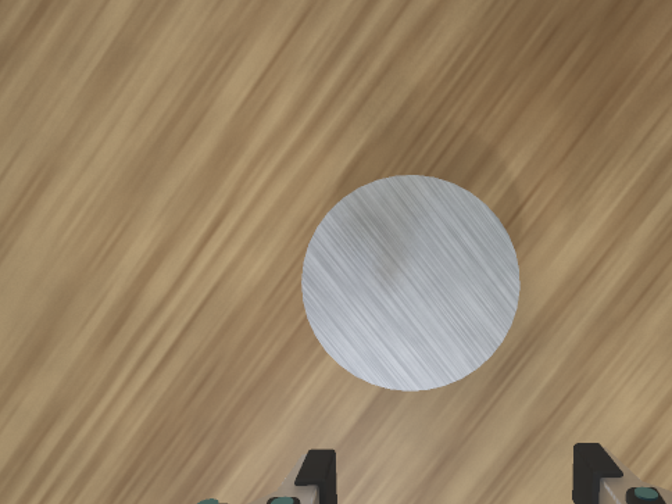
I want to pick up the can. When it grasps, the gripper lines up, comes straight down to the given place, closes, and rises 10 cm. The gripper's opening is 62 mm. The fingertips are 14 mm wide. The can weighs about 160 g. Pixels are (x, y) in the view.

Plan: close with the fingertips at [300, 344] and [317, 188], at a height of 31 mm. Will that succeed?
No.
